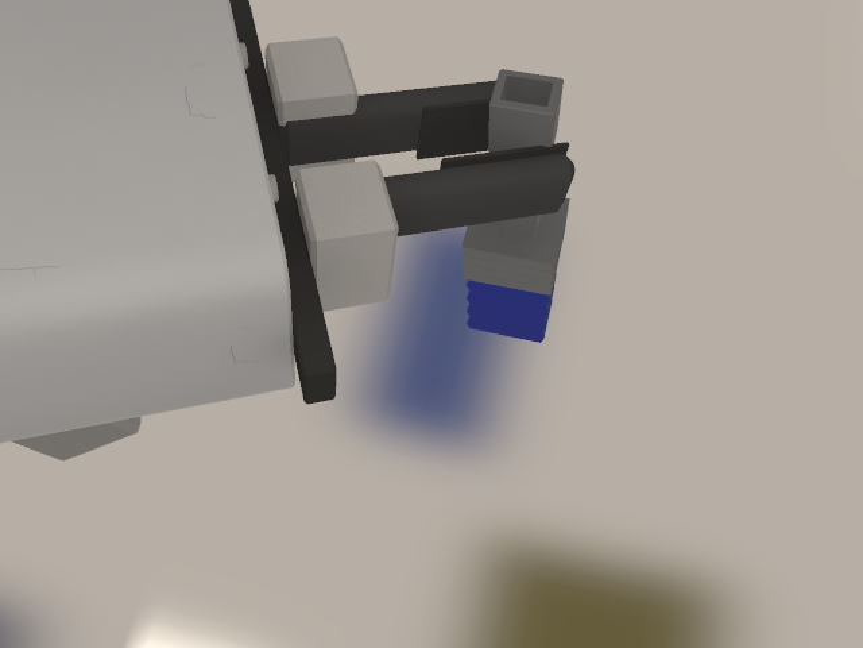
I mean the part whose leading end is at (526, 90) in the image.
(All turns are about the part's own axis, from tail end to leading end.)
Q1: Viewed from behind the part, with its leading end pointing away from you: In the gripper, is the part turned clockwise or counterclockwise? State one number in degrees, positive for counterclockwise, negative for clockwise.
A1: +29
